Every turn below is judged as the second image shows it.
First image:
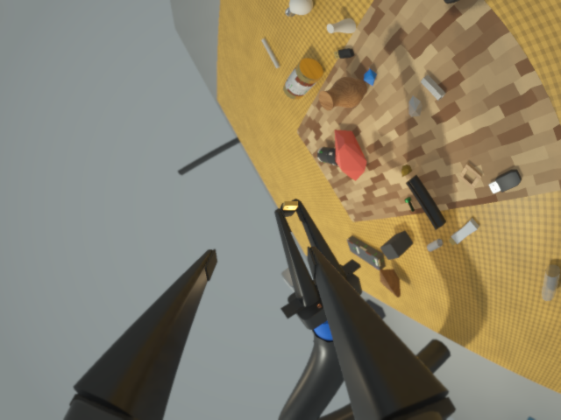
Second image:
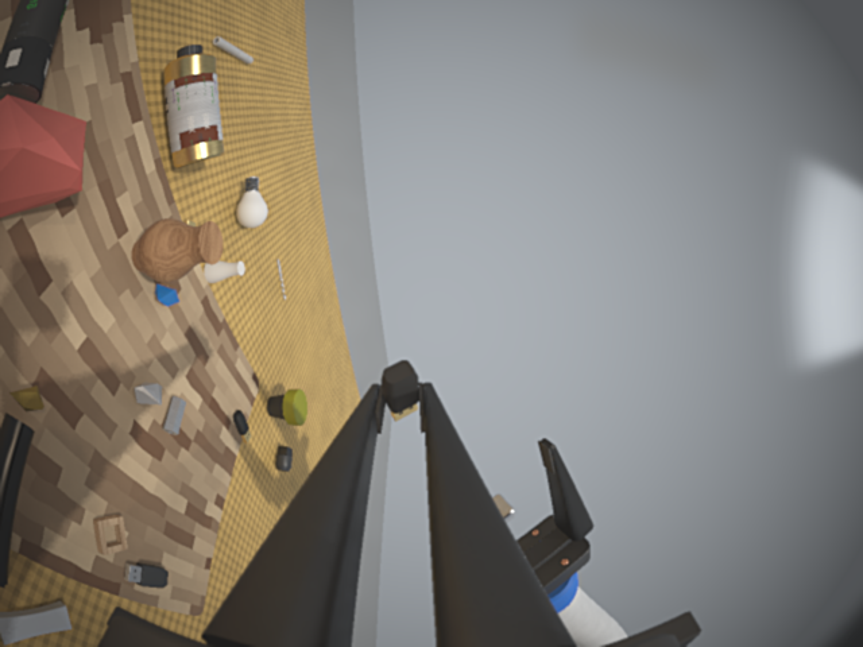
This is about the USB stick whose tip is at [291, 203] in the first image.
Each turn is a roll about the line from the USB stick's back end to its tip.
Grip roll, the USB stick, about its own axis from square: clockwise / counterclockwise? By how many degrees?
29° counterclockwise
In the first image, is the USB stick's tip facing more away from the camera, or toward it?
Toward
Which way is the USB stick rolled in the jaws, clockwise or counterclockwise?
Counterclockwise
